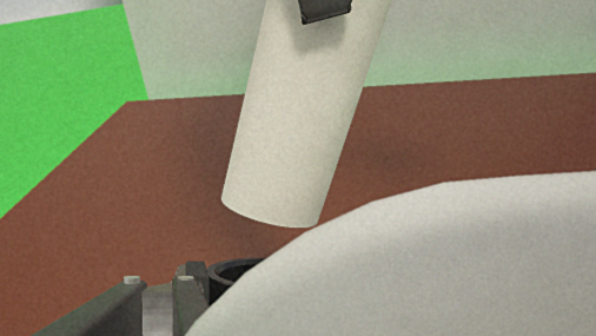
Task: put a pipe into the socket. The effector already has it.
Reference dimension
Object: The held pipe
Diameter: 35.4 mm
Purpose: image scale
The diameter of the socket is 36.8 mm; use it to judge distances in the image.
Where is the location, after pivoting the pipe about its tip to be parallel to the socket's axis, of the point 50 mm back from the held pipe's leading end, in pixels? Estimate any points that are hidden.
(274, 57)
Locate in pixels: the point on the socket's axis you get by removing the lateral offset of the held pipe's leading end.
(270, 208)
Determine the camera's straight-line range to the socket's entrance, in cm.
17.4 cm
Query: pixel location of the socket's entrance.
(267, 271)
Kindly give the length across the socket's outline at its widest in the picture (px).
100 px
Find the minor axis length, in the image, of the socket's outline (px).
24 px
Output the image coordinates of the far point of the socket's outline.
(268, 260)
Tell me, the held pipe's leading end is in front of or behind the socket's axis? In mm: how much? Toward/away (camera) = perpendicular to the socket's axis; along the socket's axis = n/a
in front, 0.2 mm
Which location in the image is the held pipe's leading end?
(269, 208)
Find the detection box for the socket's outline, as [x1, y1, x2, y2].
[219, 259, 318, 284]
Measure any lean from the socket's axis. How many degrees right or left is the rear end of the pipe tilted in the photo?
13° right.
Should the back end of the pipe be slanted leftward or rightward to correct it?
It should be slanted leftward.
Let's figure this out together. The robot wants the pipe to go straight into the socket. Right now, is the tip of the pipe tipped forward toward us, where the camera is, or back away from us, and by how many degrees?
Back away from us, 9 degrees.
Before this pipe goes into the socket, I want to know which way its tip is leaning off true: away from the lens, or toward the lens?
Away from the lens
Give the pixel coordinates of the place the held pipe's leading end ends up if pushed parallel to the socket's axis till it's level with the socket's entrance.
(266, 271)
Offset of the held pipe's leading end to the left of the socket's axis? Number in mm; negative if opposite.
0.4
